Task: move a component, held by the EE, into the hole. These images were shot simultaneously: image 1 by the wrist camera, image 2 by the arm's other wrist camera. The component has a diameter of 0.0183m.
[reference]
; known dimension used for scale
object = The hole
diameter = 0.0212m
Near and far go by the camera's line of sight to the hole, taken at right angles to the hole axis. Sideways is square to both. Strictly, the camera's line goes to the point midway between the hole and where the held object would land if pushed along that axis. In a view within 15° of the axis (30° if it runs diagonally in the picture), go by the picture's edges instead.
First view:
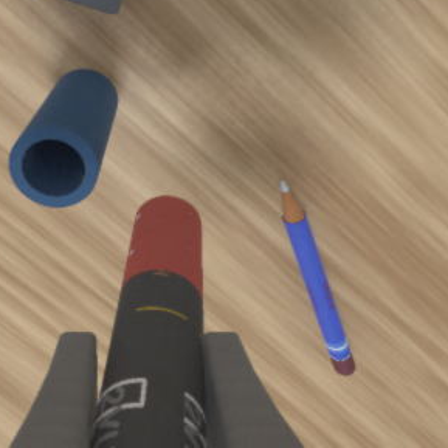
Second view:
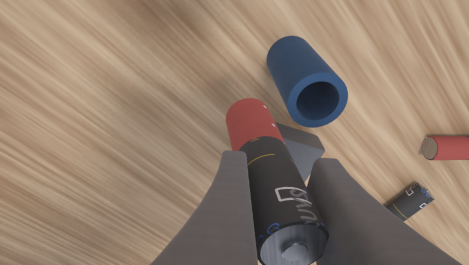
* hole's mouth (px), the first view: [53, 168]
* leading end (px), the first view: [168, 223]
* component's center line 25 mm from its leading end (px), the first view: [161, 292]
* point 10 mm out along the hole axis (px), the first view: [45, 184]
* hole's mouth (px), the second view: [317, 101]
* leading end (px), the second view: [247, 117]
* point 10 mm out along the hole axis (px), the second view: [324, 111]
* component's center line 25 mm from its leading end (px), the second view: [260, 153]
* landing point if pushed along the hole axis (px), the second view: [241, 93]
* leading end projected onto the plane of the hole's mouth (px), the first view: [168, 179]
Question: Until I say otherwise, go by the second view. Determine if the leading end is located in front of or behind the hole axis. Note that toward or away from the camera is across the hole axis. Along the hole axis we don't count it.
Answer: in front
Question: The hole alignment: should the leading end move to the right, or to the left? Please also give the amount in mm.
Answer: right, 30.8 mm
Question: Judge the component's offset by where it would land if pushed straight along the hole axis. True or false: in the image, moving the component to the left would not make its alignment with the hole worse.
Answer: False
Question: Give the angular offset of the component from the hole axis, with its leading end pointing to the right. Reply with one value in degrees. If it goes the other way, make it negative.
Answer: -2.8
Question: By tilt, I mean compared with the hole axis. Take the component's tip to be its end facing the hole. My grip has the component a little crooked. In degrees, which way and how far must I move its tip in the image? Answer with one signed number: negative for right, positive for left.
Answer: -2.8°
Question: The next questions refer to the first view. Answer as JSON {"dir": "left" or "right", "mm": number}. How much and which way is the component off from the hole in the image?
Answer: {"dir": "right", "mm": 37.1}
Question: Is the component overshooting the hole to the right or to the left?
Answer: right
